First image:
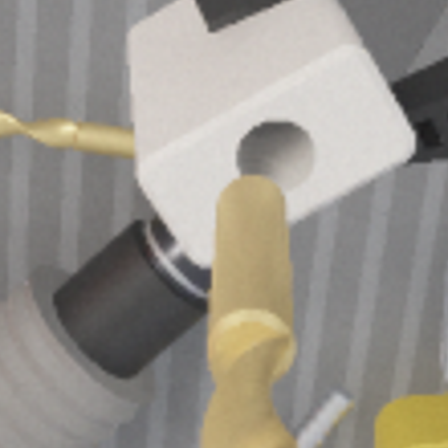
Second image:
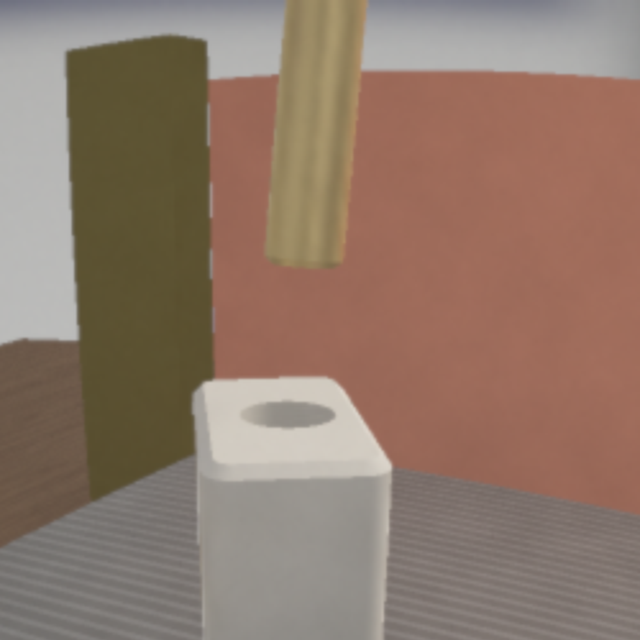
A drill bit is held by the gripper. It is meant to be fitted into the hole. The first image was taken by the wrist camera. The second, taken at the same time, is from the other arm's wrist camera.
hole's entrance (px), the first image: x=276, y=157
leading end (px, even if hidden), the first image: x=251, y=205
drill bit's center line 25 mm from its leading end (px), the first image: x=251, y=275
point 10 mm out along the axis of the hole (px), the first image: x=283, y=181
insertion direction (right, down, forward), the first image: [-0.12, -0.58, 0.81]
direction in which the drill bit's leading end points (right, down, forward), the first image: [-0.02, -0.55, 0.84]
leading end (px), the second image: x=303, y=265
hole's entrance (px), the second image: x=287, y=414
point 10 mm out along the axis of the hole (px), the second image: x=288, y=336
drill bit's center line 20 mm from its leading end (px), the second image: x=316, y=109
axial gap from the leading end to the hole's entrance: 18 mm
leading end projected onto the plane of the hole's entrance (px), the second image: x=302, y=403
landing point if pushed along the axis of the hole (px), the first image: x=240, y=160
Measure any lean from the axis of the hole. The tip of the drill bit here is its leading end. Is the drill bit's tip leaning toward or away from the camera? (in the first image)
It's leaning away from the camera.
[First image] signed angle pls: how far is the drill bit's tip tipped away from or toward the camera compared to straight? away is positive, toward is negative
+4°
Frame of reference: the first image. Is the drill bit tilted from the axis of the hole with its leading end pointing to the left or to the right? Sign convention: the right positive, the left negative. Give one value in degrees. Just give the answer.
5
